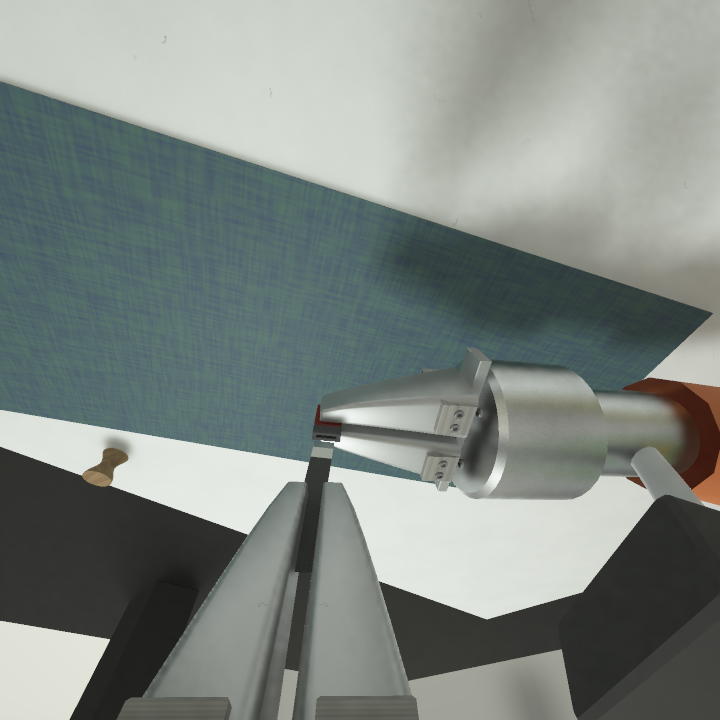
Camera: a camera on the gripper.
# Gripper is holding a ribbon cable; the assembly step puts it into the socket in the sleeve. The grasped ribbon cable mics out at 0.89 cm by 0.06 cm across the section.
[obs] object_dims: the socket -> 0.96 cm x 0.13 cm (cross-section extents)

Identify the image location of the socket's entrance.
(326, 437)

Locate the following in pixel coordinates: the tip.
(324, 442)

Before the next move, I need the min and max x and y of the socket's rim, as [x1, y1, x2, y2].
[316, 435, 336, 439]

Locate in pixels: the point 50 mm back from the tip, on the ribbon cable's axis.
(301, 553)

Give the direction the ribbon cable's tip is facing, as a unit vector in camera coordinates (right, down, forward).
[0.03, -0.42, 0.91]

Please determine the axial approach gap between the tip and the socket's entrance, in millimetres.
8 mm

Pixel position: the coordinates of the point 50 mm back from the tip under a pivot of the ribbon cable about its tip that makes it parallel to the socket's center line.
(309, 554)

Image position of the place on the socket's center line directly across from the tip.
(324, 448)

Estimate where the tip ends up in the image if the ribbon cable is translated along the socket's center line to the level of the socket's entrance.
(326, 431)

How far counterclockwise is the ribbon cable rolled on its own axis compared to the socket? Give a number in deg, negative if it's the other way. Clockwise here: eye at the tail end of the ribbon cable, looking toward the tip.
1

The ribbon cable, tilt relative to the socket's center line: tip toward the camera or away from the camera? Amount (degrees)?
0 degrees

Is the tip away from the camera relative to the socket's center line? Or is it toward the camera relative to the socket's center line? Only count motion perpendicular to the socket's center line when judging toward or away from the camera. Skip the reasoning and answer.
toward

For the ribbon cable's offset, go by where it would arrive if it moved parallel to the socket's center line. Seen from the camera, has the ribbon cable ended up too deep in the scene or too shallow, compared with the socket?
Too shallow
